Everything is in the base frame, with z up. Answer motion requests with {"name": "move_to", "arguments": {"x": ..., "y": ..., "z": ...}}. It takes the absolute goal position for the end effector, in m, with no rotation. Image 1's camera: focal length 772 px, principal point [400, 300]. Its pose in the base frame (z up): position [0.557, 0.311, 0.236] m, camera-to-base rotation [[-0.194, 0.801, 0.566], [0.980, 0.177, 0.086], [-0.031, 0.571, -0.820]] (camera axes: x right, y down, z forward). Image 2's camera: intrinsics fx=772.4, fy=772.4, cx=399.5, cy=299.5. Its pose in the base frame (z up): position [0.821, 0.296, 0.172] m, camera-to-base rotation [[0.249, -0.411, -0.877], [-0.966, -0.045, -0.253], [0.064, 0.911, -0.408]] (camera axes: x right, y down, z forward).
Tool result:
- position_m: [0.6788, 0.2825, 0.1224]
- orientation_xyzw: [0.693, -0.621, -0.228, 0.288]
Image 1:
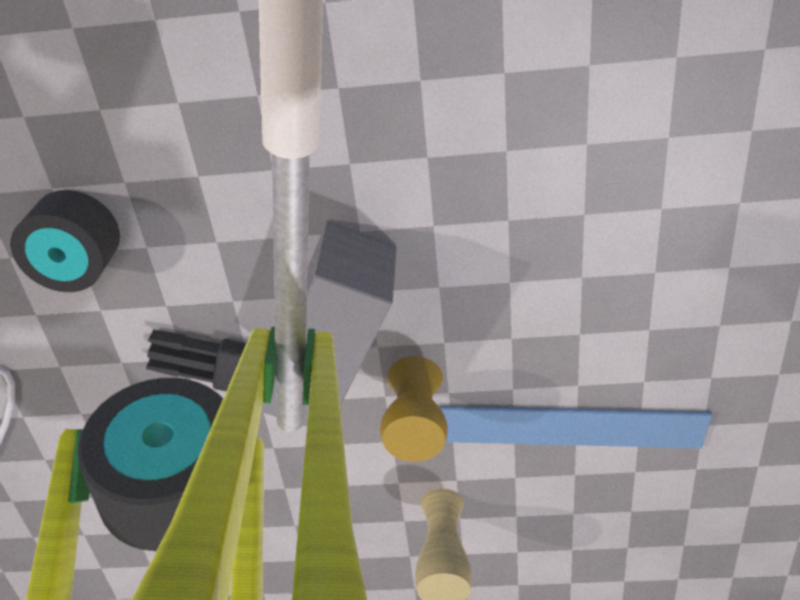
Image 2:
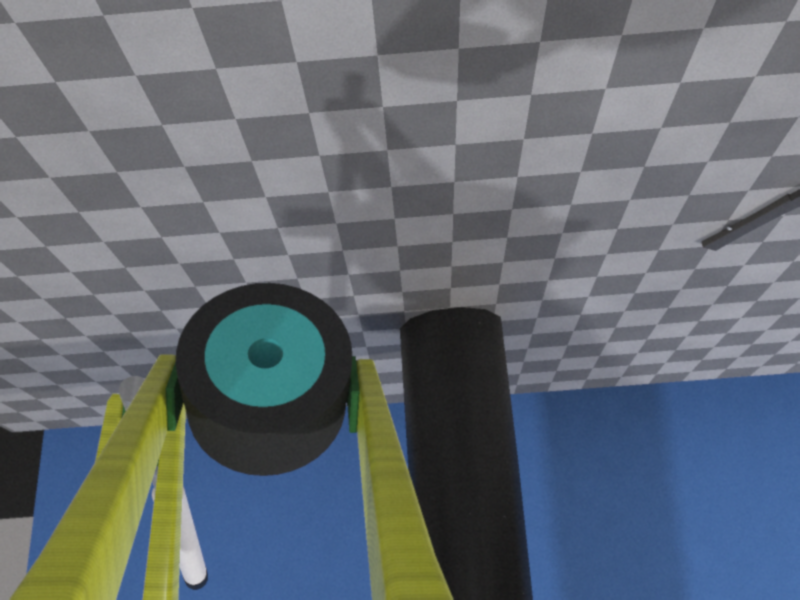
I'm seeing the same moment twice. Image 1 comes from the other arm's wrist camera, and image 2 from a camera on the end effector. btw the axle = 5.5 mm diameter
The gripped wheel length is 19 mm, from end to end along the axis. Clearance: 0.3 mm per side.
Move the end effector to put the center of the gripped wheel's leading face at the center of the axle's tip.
{"name": "move_to", "arguments": {"x": 0.6734, "y": 0.3078, "z": 0.1182}}
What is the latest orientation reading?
[0.693, -0.621, -0.228, 0.288]
